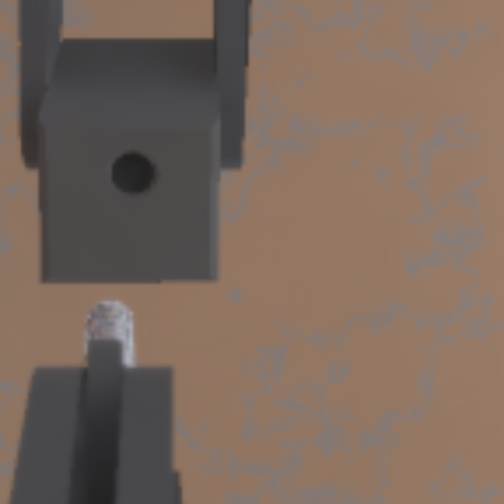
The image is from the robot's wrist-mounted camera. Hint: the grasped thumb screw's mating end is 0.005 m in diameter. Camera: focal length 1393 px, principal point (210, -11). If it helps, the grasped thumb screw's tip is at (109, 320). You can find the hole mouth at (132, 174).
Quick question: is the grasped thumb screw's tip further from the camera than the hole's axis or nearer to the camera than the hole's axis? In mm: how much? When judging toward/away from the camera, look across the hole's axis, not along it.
nearer, 1.6 mm
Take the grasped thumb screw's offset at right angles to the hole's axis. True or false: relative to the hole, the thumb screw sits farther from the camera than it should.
False
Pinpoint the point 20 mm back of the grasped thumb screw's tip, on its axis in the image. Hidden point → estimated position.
(107, 430)
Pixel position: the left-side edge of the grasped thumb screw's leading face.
(85, 319)
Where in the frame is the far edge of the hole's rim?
(130, 195)
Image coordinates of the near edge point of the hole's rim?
(134, 154)
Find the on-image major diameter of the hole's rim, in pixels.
44 px
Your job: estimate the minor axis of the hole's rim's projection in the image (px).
41 px
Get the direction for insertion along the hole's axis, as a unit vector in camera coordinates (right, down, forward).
[-0.02, -0.21, 0.98]
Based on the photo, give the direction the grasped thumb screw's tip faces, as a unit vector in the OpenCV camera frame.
[-0.06, -0.26, 0.96]
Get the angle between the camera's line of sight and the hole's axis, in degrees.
20 degrees
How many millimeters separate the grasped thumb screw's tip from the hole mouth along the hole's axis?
48.3 mm
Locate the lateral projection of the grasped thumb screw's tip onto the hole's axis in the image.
(116, 335)
